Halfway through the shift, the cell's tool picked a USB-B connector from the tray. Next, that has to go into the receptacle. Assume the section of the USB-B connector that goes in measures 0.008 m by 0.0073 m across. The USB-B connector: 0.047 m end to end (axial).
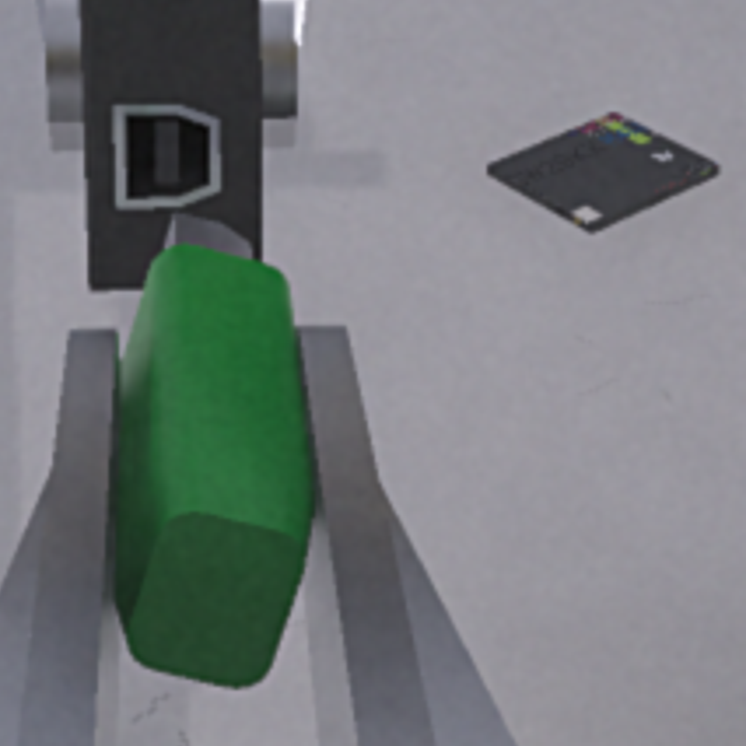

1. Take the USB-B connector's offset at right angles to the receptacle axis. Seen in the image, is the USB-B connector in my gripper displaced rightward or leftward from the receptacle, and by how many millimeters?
Rightward, 3 mm

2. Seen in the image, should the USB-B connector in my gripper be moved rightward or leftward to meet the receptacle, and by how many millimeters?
Leftward, 3 mm

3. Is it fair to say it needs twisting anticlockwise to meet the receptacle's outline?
Yes

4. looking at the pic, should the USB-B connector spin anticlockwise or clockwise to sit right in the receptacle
anticlockwise

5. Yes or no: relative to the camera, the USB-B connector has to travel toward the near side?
Yes

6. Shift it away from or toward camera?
Toward

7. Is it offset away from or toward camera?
Away
